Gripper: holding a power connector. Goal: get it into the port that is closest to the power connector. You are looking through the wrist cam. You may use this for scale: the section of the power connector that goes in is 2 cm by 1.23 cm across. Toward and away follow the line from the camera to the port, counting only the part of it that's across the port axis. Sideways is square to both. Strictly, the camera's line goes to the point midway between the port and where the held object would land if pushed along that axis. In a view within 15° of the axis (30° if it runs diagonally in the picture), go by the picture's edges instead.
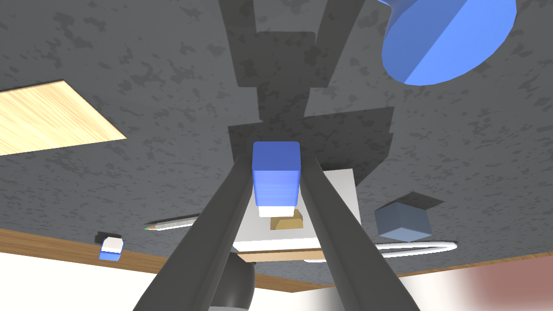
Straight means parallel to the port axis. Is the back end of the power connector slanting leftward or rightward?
It slants rightward.
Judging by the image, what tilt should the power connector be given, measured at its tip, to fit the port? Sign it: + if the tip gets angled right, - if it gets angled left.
12°
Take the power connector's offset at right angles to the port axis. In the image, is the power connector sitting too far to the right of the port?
No
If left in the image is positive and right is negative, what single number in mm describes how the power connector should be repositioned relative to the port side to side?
-2 mm
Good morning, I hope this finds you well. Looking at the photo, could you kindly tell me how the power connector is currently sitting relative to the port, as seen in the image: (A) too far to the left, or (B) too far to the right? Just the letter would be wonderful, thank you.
A
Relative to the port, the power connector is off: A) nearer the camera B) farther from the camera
B
